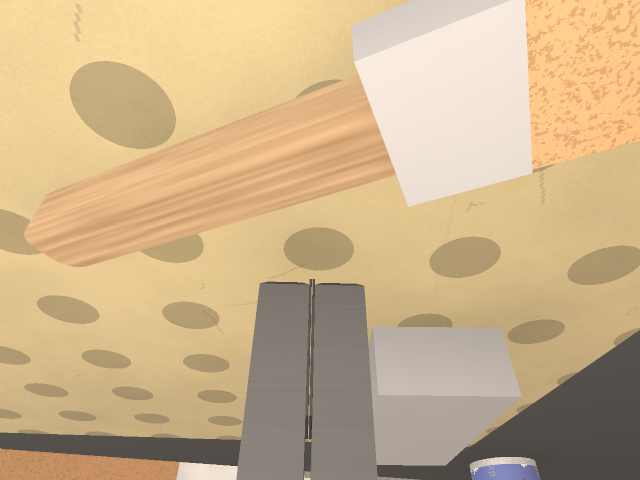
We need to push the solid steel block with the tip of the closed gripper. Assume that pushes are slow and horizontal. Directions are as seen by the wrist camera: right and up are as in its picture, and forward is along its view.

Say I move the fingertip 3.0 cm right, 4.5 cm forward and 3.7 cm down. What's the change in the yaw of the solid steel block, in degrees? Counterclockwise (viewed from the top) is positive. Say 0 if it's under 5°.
0

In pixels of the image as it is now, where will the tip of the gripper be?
(390, 375)

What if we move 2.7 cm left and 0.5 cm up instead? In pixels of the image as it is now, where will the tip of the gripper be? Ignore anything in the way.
(220, 281)
